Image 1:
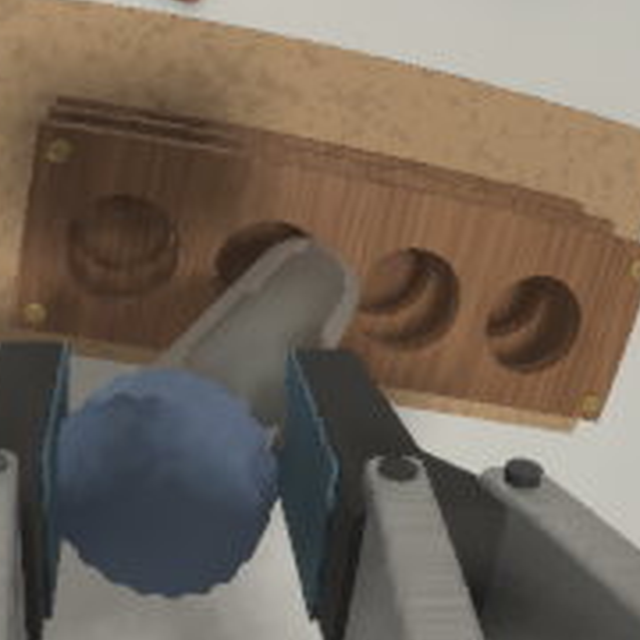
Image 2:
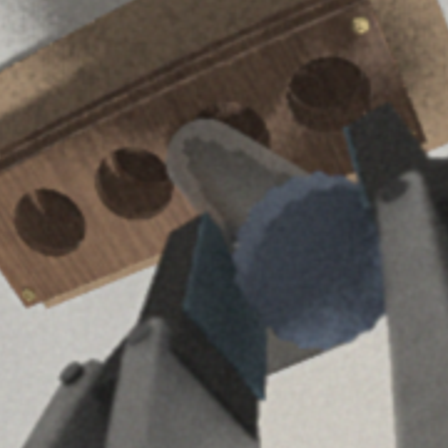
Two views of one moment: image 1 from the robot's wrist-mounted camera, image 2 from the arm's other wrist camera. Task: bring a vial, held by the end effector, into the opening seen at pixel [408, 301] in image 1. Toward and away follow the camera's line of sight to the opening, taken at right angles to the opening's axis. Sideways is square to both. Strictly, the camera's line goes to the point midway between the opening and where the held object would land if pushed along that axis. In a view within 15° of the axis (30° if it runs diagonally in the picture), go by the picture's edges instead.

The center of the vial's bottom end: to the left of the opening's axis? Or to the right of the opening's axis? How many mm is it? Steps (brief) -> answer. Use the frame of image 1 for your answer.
Tip at x=305, y=289, opening at x=408, y=301
Gap along the axis ≈ 5.0 mm
Pushed straight in, it lands at x=302, y=282
Its miss has a component of 108.3 px to the left
Scale that way ≈ 4.21 px/mm
Offset = 108.3 / 4.21 = 25.7 mm
Answer: Left, 25.7 mm

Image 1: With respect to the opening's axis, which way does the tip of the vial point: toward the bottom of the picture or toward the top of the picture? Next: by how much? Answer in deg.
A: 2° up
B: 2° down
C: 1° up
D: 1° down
B

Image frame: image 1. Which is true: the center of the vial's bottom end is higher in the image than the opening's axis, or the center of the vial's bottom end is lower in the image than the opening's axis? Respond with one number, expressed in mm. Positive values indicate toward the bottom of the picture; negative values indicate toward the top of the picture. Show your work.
Tip at x=305, y=289, opening at x=408, y=301
Gap along the axis ≈ 5.0 mm
Pushed straight in, it lands at x=302, y=282
Its miss has a component of 17.5 px toward the top of the picture
Scale that way ≈ 4.11 px/mm
Offset = 17.5 / 4.11 = 4.3 mm
Answer: -4.3

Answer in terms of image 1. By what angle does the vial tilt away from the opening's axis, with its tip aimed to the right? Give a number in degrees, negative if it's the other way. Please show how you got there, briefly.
Tip at x=305, y=289
50 mm back along its center line: x=249, y=366
If it were straight, that would be at x=352, y=382
The difference has a component of 101.3 px to the left
At about 5.68 px/mm, that's 101.3 / 5.68 = 17.8 mm
Its rear end leans asin(17.8 / 50) = 21° that way, so its tip points to the right
Answer: +21
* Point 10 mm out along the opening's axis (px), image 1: x=420, y=316
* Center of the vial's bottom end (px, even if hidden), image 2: x=204, y=157
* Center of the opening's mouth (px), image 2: x=133, y=184
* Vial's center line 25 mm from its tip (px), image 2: x=224, y=175
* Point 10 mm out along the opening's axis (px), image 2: x=127, y=198
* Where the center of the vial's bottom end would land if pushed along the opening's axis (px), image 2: x=205, y=151

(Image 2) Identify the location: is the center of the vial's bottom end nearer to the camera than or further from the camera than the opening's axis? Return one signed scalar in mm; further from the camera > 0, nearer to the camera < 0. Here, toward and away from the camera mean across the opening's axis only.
-19.0

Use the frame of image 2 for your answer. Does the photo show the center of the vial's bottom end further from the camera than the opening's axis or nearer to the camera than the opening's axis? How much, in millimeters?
Nearer, 19.0 mm
